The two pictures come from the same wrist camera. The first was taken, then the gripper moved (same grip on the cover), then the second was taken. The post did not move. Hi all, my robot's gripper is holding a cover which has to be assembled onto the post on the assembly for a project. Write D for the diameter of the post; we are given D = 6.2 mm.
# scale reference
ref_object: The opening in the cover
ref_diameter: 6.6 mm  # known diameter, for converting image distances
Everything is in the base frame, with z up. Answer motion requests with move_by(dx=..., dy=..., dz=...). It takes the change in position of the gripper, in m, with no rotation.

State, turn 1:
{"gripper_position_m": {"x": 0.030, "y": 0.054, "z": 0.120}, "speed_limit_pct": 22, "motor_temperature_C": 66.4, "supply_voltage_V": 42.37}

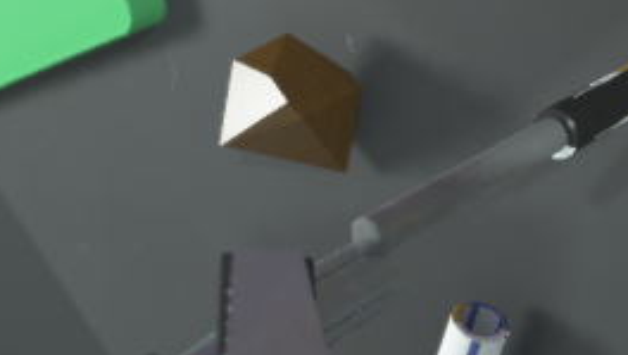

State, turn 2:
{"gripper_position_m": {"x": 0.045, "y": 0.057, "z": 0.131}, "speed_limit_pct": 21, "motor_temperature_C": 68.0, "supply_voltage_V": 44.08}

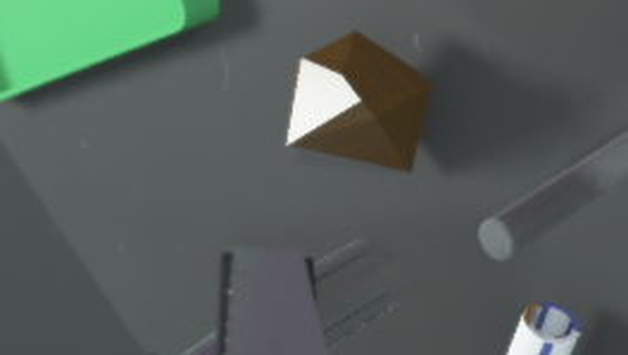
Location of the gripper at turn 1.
{"x": 0.030, "y": 0.054, "z": 0.120}
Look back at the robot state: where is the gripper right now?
{"x": 0.045, "y": 0.057, "z": 0.131}
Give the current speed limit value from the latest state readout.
21%
